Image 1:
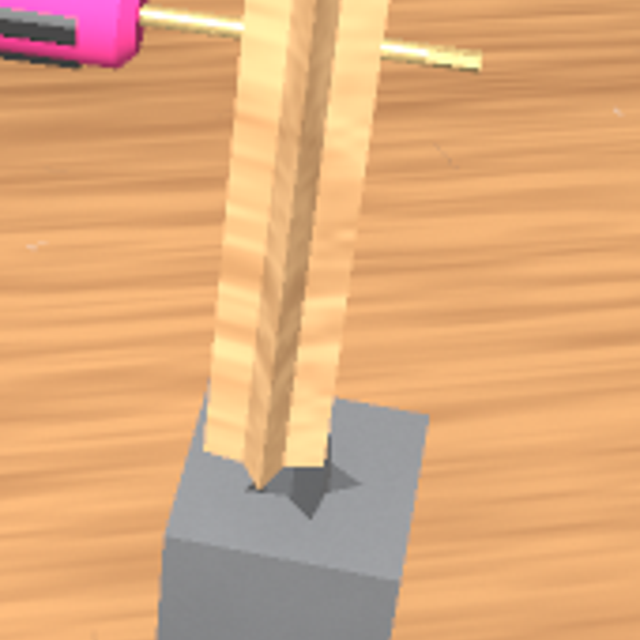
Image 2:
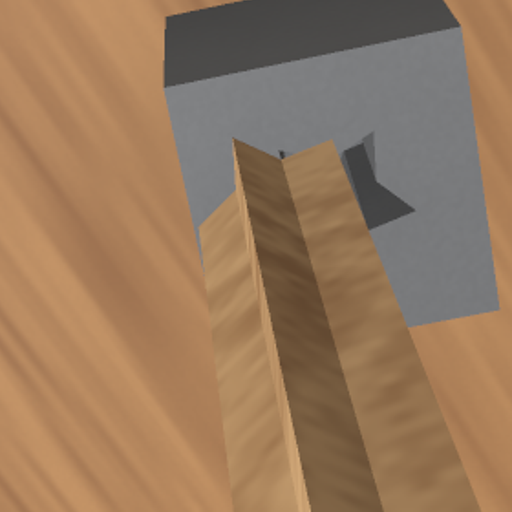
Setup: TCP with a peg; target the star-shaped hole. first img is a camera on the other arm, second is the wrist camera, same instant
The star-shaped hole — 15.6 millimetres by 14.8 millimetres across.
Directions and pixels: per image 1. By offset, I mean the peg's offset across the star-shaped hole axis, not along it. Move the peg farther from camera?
Yes

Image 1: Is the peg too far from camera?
No

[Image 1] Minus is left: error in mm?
-5.0 mm

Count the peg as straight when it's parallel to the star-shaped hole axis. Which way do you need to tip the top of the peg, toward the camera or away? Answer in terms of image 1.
toward

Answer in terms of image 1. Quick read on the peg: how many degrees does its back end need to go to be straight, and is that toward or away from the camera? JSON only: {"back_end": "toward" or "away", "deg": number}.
{"back_end": "toward", "deg": 2}

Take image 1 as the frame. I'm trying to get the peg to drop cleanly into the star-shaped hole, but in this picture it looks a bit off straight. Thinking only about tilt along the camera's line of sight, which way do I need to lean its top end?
Toward the camera

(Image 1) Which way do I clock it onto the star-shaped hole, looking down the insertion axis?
Counterclockwise

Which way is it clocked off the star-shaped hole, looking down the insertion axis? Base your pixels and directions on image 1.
Clockwise

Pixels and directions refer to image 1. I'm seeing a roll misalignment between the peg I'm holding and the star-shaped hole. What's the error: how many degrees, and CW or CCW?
13° CW
